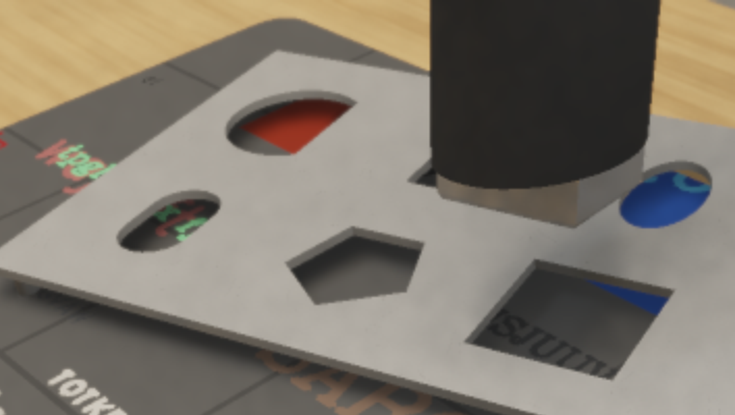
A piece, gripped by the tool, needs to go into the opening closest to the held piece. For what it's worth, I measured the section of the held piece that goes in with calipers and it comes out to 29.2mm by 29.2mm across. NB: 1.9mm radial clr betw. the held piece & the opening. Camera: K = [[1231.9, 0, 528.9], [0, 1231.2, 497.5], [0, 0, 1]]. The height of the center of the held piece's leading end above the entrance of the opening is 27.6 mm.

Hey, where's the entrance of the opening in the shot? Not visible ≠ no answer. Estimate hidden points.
(571, 315)

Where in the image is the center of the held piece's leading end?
(541, 192)

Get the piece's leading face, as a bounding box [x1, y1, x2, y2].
[442, 160, 636, 229]

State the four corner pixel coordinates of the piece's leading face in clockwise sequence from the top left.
(442, 198), (512, 160), (636, 186), (573, 229)

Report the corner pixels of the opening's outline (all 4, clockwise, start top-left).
(534, 258), (675, 290), (612, 380), (462, 342)

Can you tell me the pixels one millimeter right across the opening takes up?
4.8

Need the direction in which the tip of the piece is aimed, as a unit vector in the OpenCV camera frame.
[-0.04, 0.84, 0.55]

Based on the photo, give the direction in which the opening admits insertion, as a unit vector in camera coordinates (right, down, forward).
[0.06, 0.72, 0.69]

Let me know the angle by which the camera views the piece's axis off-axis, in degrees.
71 deg

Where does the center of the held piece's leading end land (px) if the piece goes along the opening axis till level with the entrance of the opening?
(548, 310)

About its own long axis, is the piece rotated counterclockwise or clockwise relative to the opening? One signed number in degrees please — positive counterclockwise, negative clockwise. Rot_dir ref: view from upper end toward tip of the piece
-2

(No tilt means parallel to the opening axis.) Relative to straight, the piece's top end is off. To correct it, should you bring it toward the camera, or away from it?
toward

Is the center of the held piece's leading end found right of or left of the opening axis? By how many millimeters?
left, 4.7 mm

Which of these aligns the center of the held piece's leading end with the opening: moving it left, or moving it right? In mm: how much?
right, 4.7 mm

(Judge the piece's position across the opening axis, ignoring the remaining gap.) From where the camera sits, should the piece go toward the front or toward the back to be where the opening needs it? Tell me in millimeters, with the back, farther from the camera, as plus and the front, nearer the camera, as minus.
-2.3 mm

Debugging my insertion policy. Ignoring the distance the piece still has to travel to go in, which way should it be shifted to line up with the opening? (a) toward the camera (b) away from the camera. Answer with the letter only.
a

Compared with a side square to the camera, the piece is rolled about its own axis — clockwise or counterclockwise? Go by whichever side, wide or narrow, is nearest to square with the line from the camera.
clockwise
